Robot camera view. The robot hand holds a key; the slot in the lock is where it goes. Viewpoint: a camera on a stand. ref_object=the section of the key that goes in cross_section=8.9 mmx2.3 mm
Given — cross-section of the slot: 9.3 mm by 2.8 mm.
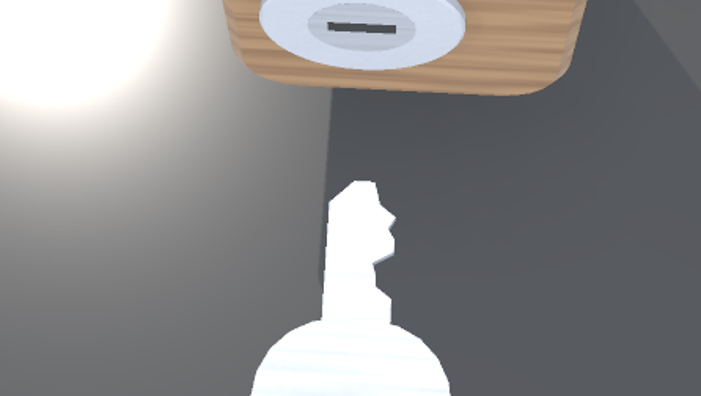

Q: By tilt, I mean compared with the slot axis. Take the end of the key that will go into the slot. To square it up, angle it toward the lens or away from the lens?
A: Away from the lens
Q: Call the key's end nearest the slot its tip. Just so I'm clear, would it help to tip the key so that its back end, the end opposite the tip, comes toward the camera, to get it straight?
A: Yes
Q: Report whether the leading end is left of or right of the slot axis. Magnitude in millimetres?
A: 2 mm right
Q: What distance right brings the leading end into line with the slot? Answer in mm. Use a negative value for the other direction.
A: -2
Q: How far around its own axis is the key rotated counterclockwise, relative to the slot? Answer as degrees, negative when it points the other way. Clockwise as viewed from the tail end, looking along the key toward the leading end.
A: 0
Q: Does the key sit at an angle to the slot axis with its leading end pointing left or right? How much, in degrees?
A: 0°
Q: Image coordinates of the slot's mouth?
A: (361, 27)
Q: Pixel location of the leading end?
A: (364, 183)
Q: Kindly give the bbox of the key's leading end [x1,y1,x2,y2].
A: [354, 181, 375, 185]
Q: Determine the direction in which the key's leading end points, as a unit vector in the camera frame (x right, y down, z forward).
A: [0.07, -0.98, 0.19]
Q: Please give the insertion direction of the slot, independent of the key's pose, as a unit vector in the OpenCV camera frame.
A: [0.07, -0.94, 0.32]
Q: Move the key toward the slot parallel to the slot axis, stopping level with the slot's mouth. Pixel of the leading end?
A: (375, 28)
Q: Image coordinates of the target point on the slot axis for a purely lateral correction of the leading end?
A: (350, 182)
